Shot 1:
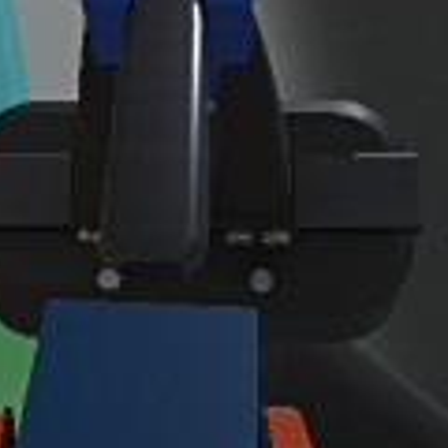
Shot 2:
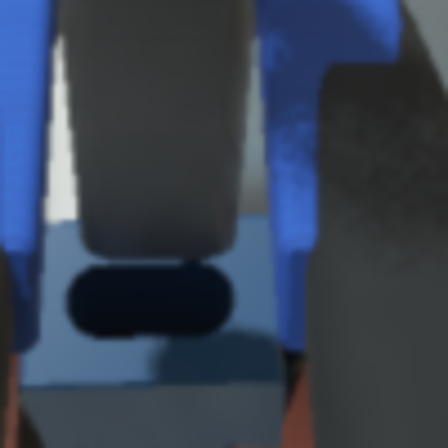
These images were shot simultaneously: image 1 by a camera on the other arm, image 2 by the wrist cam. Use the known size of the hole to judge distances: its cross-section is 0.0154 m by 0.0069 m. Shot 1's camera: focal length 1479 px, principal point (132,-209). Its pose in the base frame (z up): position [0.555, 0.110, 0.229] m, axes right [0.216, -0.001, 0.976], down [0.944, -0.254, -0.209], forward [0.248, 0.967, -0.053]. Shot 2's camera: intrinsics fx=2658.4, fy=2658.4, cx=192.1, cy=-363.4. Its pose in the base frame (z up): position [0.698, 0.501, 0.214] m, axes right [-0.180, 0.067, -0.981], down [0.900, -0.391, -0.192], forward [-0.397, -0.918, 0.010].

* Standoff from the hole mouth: 13.0 mm
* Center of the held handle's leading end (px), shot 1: (150,271)
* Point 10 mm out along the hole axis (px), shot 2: (145,276)
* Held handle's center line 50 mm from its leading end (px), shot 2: (157,44)
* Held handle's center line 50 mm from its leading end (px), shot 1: (163,59)
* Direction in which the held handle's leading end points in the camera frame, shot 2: [-0.01, 0.48, 0.88]
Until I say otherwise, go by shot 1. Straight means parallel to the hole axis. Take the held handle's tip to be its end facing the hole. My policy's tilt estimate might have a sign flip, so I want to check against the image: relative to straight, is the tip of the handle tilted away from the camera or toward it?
The tip is tilted away from the camera.
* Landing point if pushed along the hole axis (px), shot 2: (163,275)
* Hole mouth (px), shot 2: (150,300)
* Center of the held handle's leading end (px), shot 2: (158,243)
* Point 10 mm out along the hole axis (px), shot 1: (159,302)
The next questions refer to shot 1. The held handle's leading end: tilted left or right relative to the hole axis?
Right
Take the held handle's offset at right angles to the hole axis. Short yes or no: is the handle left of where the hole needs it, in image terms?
Yes
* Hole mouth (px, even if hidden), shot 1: (153,357)
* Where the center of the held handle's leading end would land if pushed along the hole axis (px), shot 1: (141,341)
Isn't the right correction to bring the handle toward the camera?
No
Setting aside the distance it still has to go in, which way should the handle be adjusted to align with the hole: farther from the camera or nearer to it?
Farther
